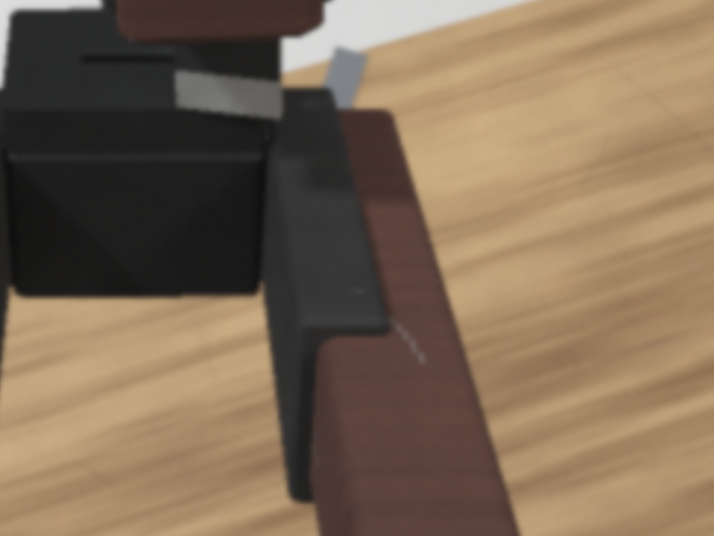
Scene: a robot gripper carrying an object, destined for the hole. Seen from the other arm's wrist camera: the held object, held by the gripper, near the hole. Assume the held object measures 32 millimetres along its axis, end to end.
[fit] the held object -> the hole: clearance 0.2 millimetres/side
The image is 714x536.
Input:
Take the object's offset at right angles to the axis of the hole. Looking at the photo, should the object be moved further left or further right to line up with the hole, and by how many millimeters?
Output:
Further left, 8.6 mm
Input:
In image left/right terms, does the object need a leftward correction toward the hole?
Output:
Yes
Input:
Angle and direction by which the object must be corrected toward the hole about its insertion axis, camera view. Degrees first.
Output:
14° counterclockwise
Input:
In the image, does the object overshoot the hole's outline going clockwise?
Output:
Yes.
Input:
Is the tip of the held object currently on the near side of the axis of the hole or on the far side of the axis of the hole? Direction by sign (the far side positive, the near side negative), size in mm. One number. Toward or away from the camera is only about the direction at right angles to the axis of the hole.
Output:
-8.2
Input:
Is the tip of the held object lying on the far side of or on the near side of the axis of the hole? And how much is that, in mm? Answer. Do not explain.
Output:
near side, 8.2 mm
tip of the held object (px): (229, 108)
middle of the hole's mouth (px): (134, 56)
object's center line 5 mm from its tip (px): (228, 64)
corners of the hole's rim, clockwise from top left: (83, 51), (186, 51), (187, 60), (82, 60)
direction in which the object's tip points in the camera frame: [0.06, 0.81, 0.59]
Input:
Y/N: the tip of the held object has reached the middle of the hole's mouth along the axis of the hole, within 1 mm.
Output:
yes
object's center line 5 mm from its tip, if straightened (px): (230, 63)
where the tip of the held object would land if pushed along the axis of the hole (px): (229, 112)
